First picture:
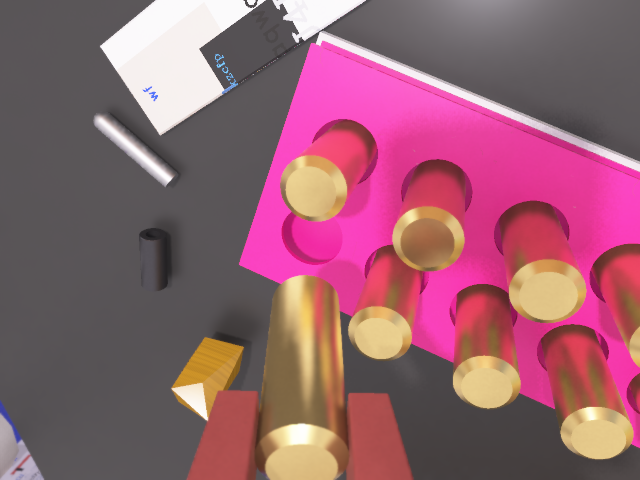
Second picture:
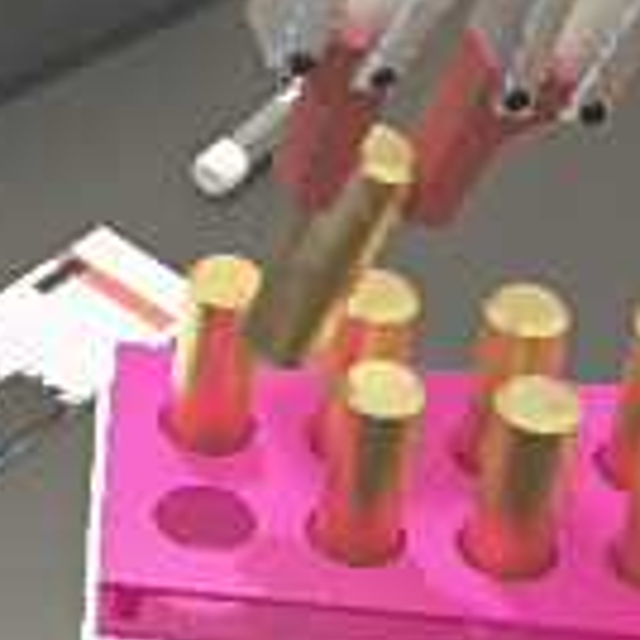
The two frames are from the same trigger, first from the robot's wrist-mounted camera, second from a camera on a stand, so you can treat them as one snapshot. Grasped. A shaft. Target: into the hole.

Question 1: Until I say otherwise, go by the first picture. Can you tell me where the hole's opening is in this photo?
[311, 236]

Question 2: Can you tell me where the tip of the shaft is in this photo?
[305, 298]

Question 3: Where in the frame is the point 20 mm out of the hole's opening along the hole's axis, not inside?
[292, 263]

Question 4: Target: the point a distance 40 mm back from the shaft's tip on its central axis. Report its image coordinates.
[302, 431]

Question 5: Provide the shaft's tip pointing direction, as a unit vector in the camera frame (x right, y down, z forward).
[-0.01, -0.49, 0.87]

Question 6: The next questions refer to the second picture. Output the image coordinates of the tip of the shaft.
[274, 348]

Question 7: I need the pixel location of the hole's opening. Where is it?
[205, 518]

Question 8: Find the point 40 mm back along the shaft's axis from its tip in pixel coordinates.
[364, 178]

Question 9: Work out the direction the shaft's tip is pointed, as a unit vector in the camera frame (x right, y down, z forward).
[-0.33, 0.73, 0.59]

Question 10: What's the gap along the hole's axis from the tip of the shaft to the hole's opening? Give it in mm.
38.1 mm

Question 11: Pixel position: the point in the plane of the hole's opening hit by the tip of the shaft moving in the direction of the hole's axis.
[249, 511]

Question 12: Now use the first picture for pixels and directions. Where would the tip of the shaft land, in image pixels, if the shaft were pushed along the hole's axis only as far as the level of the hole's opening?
[339, 237]

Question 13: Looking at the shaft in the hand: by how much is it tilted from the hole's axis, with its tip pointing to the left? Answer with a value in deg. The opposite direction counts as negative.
14.7

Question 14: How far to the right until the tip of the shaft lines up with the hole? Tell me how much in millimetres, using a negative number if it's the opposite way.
-8.9

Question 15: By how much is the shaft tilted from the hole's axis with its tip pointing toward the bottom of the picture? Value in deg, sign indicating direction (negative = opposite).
-5.9

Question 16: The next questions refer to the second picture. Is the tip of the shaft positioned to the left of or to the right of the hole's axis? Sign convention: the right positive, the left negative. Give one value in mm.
7.9

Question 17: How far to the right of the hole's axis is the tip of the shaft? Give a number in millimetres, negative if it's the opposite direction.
7.9
